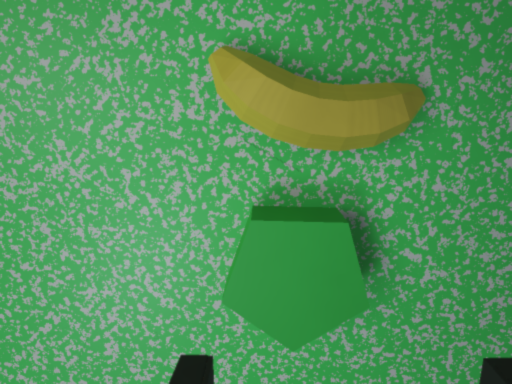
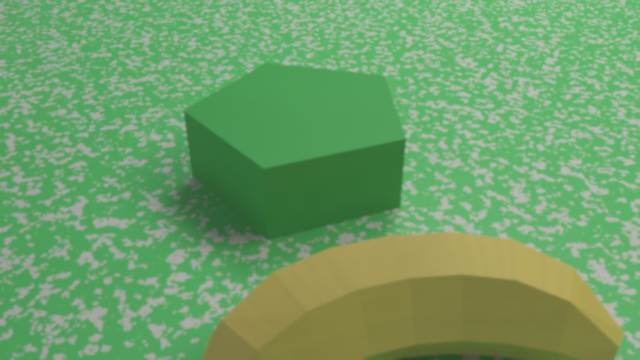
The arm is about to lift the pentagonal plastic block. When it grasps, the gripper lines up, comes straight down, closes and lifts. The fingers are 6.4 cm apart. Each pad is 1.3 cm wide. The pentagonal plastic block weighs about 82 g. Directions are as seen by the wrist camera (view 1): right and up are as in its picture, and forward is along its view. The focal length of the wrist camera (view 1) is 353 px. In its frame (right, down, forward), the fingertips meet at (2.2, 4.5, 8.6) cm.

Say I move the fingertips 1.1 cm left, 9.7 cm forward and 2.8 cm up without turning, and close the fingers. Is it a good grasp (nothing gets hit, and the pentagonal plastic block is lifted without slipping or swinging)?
No
